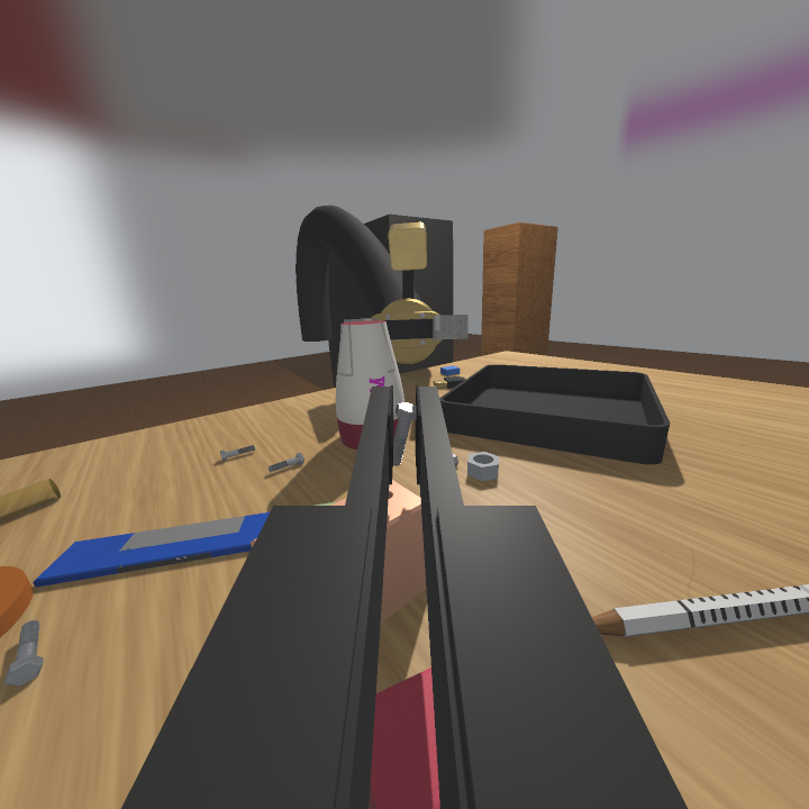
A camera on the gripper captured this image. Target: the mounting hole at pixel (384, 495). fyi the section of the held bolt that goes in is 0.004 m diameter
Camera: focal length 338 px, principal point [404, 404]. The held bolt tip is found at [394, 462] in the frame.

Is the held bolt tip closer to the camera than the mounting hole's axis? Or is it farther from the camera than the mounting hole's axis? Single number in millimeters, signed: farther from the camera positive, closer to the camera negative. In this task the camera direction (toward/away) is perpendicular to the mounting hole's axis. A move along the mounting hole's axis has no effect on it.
+0.1
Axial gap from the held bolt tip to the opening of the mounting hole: 11.4 mm
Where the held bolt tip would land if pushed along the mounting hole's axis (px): [396, 493]

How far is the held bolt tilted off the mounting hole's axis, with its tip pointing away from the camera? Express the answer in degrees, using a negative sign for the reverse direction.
+8.1

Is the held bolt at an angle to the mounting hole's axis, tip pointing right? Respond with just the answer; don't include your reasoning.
No
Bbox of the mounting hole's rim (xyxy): [377, 490, 392, 499]
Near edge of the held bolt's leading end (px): [395, 466]
